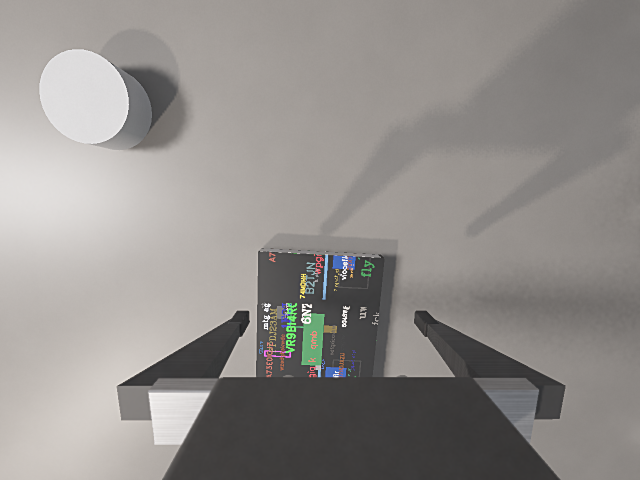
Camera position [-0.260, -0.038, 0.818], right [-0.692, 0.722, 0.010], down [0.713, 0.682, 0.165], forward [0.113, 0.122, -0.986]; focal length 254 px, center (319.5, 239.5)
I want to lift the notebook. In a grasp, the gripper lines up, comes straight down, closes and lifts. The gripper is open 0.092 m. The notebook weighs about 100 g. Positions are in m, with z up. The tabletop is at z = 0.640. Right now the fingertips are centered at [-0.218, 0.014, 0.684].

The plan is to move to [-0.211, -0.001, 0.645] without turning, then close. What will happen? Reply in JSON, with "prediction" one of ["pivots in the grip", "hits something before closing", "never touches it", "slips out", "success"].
{"prediction": "hits something before closing"}
